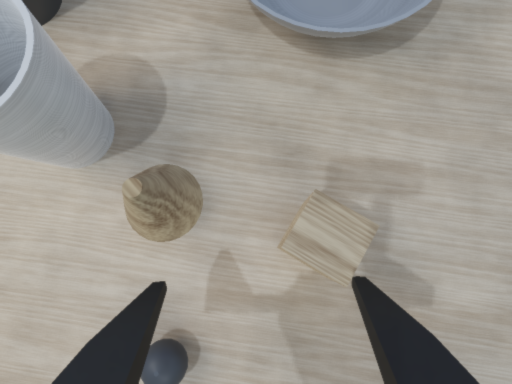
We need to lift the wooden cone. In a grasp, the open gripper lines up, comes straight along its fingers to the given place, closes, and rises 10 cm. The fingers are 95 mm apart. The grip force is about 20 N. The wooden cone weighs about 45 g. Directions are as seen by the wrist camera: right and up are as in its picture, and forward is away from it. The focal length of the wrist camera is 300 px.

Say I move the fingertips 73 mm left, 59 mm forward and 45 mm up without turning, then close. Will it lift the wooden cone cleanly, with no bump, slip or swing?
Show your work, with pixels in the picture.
Open fingertips: (88, 196) and (221, 192)
Their height above the table: 26 mm
Way in: clear.
The fingers overlap it by 24 mm from their tips.
Width at the pads: 41 mm
Once gripped, the pads press on it about 25° from head-on.
Weight: about 45 g
Center of mass: (155, 198)
The pads can hold that.
Answer: Yes.
